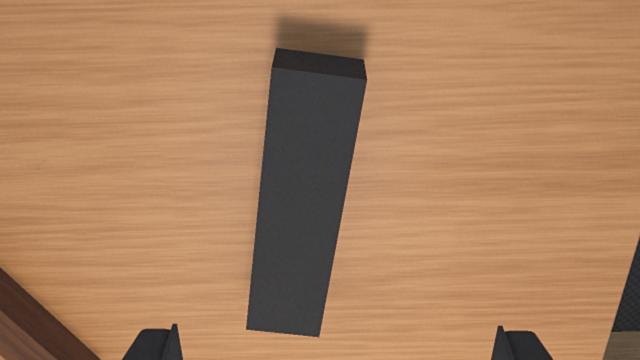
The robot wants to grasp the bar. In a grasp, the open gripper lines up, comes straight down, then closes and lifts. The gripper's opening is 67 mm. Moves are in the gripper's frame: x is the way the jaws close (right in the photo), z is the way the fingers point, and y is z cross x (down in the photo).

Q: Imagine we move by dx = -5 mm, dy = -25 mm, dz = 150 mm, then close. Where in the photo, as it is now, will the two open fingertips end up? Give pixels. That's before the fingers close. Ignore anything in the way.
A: (239, 34) and (400, 34)

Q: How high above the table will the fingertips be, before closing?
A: 8 mm

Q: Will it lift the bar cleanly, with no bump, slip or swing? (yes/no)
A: no

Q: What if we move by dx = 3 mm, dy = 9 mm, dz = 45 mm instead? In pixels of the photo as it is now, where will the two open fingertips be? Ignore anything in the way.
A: (230, 256) and (461, 257)

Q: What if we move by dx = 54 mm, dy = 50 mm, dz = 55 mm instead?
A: (392, 334) and (590, 336)

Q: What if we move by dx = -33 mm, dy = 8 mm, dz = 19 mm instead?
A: (69, 313) and (335, 315)

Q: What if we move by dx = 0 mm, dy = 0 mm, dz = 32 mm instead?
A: (207, 258) and (462, 259)

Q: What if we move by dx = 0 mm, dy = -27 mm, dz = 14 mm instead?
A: (180, 212) and (494, 213)
